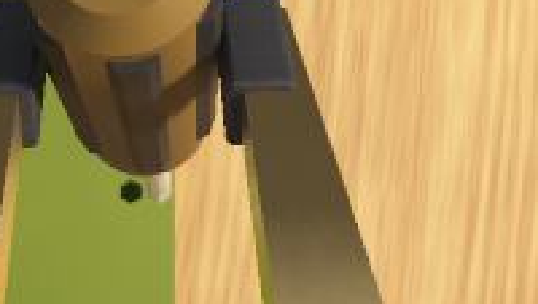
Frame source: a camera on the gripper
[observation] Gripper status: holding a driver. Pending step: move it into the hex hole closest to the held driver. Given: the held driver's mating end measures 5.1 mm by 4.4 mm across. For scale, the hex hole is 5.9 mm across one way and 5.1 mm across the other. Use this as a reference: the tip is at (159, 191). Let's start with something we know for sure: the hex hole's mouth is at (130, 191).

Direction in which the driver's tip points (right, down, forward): [0.02, 0.42, 0.91]
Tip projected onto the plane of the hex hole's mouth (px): (158, 216)
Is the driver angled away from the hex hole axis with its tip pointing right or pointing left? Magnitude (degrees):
Right, 2°
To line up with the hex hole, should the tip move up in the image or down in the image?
Up
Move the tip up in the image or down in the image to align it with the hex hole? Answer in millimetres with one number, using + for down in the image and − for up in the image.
-6.2
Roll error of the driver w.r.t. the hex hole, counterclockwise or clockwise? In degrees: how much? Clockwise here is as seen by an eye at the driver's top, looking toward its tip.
Hard to tell from this view: somewhere between 25° clockwise and 6° counterclockwise. I'd look again from closer, or from another side.
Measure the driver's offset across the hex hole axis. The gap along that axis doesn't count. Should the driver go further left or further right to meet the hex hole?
left
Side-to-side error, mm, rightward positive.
6.9 mm
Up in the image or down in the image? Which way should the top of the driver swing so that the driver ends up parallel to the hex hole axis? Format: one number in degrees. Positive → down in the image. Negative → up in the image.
+3
